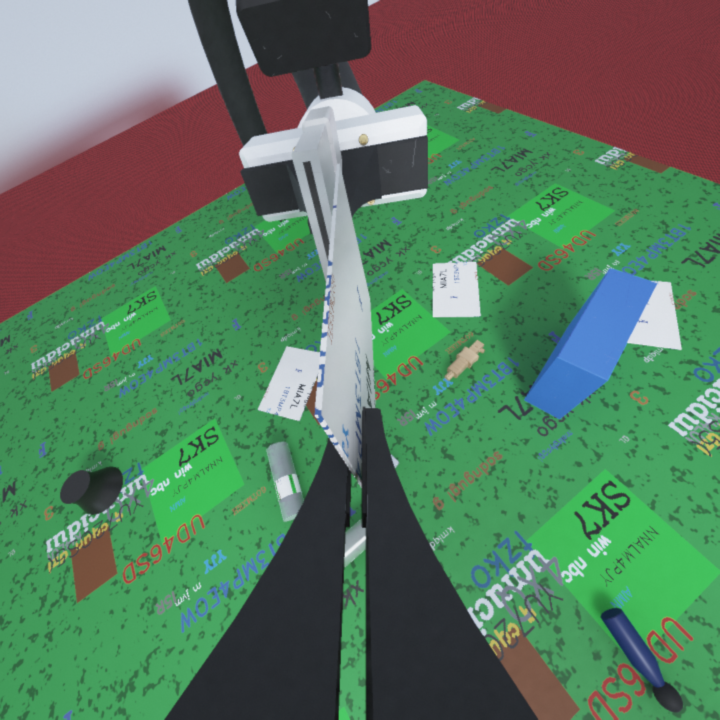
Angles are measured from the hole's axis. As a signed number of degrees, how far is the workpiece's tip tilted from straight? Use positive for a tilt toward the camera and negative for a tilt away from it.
+3°
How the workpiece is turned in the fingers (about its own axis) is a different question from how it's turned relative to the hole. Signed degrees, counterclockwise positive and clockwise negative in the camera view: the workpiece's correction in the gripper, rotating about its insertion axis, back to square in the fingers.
-13°
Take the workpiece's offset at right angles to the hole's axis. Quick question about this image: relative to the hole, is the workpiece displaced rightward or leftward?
It's displaced rightward.
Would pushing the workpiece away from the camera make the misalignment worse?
No
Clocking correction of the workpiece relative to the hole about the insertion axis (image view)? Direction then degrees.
CW 2 deg
